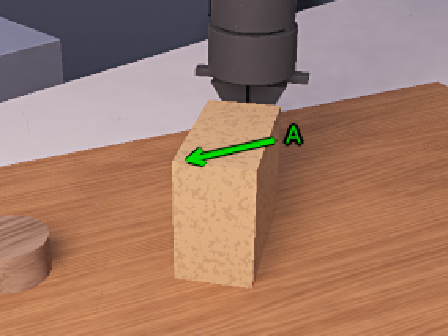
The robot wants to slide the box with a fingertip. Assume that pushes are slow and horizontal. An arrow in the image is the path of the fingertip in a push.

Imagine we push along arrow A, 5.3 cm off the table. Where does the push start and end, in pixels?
From (273, 140) to (189, 159)

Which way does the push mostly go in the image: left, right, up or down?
left

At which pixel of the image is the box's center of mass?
(229, 188)

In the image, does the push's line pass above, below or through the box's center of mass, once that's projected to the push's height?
Above it

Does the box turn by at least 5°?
Yes.
